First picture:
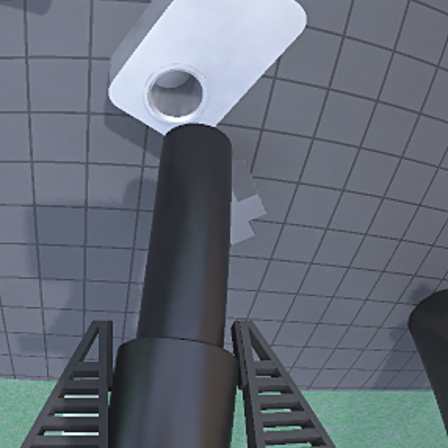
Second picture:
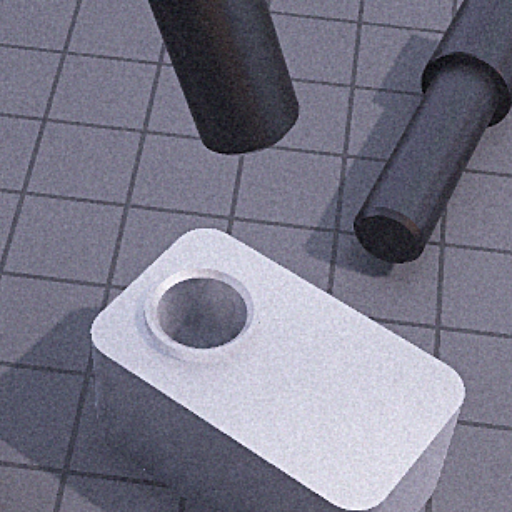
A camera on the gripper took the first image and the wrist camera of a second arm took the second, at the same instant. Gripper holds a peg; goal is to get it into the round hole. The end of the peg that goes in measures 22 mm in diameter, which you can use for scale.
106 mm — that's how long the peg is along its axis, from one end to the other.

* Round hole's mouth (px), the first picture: [177, 95]
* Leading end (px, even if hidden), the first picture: [197, 143]
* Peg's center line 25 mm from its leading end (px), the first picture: [192, 207]
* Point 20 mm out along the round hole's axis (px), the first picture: [182, 114]
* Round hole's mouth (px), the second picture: [202, 308]
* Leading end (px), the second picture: [251, 128]
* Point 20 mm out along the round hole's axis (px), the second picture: [204, 255]
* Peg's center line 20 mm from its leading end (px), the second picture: [224, 48]
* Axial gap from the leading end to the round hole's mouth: 61.5 mm
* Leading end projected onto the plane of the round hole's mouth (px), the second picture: [238, 308]
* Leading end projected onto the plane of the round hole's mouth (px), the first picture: [177, 76]
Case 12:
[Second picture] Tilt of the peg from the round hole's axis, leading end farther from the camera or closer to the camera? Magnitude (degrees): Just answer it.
9° closer
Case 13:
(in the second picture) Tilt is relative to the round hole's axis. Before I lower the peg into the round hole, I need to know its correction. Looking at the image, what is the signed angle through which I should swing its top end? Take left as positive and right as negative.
-19°
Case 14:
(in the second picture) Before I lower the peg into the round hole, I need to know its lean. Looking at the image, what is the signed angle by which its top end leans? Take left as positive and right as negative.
19°
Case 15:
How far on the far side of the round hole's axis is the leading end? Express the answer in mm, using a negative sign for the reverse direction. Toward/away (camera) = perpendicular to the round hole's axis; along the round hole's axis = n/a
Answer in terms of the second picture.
+0.4
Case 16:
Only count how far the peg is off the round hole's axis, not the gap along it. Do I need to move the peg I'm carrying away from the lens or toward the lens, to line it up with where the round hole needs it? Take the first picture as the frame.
I need to move it away from the lens.
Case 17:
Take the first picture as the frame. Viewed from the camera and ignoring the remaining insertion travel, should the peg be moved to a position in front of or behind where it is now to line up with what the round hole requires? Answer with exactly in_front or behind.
behind
